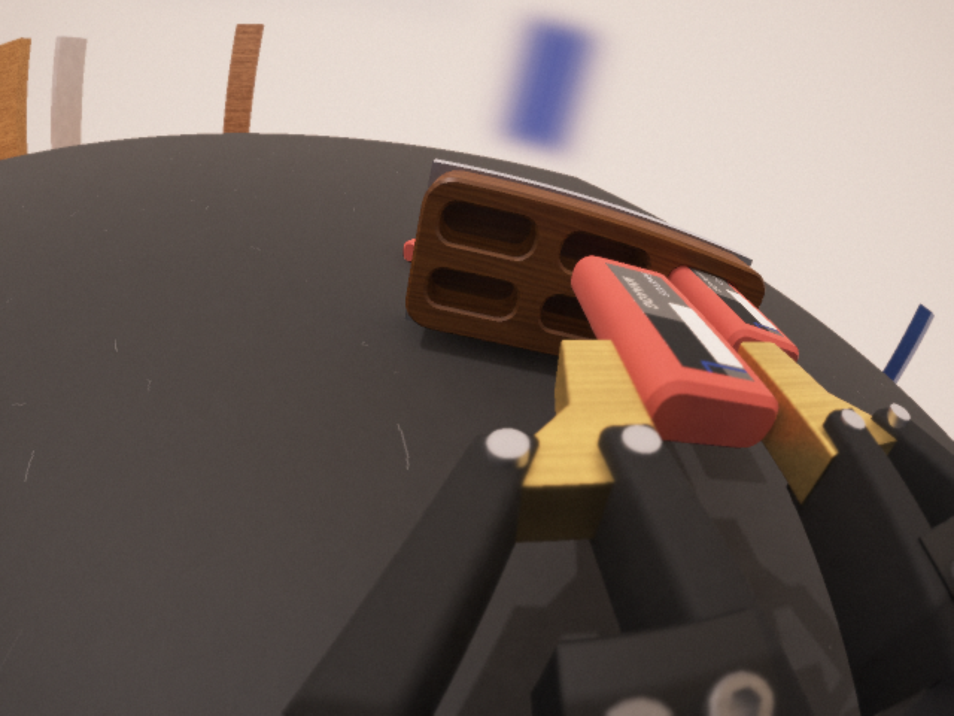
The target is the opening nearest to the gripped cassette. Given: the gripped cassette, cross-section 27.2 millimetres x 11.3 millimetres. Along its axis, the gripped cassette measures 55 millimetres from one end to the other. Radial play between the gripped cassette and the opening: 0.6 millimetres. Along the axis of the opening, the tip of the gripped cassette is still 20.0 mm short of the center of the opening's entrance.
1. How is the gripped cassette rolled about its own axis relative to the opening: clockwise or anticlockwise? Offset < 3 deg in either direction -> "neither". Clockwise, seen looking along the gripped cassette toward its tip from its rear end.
neither
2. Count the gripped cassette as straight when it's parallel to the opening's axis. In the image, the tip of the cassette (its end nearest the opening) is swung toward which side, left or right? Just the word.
left
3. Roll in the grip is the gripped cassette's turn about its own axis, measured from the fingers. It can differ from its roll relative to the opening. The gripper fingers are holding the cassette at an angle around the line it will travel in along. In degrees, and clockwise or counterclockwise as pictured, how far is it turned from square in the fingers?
11 degrees, clockwise
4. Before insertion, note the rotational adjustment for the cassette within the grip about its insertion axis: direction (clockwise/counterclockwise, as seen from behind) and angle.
Counterclockwise, 11°
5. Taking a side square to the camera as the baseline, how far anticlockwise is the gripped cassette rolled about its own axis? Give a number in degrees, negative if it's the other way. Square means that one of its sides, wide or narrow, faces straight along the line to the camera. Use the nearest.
35
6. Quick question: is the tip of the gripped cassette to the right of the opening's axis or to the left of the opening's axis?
left
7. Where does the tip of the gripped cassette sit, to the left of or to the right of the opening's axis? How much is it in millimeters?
1.2 mm left
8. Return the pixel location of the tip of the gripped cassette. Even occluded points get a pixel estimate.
(620, 282)
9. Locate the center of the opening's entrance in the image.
(605, 261)
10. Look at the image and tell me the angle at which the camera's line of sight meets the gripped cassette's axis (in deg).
29
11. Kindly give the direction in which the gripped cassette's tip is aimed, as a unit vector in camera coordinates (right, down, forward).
[0.00, -0.54, 0.84]
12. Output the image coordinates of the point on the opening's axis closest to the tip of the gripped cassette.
(623, 287)
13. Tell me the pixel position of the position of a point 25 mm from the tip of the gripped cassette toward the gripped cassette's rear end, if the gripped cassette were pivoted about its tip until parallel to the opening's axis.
(651, 329)
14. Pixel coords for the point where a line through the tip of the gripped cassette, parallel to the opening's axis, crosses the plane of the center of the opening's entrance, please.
(602, 257)
